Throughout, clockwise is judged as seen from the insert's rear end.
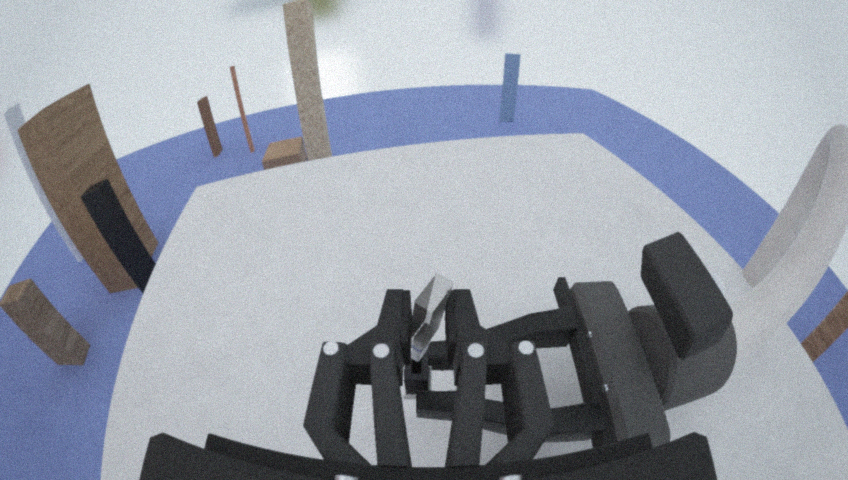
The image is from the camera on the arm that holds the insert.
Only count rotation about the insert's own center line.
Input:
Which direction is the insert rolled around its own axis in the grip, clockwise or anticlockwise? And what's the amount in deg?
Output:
clockwise, 32°

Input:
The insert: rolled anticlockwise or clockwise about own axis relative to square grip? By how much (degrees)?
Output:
clockwise, 32°
